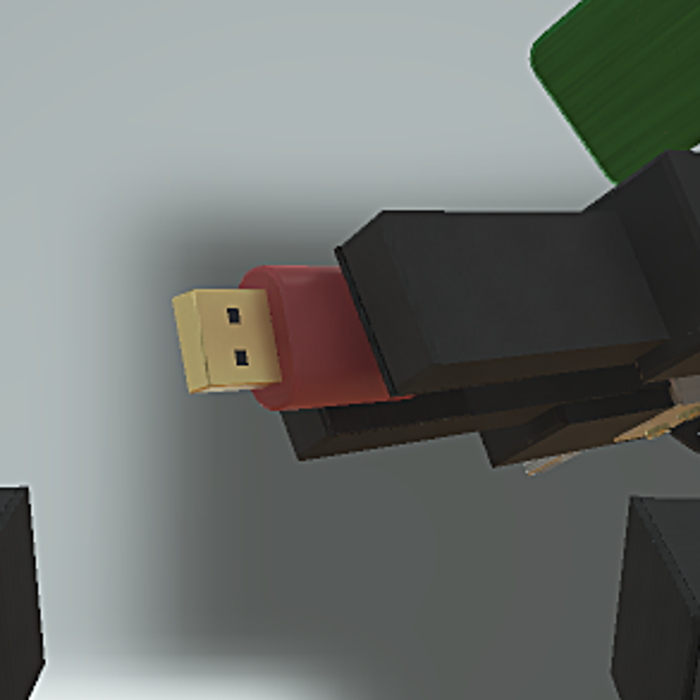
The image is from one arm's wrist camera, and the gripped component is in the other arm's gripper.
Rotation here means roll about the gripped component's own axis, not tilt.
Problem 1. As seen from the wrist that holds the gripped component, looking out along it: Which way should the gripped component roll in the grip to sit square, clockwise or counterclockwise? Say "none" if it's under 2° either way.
Clockwise
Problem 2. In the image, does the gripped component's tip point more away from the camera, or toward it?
Toward
